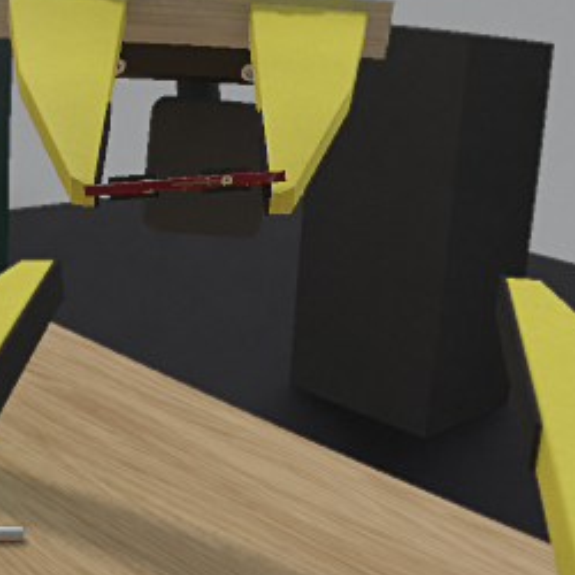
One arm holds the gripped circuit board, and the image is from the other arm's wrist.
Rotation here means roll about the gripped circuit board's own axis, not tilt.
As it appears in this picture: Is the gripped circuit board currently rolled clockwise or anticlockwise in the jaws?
anticlockwise
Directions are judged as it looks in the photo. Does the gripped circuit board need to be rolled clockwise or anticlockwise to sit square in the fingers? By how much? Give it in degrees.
7° clockwise
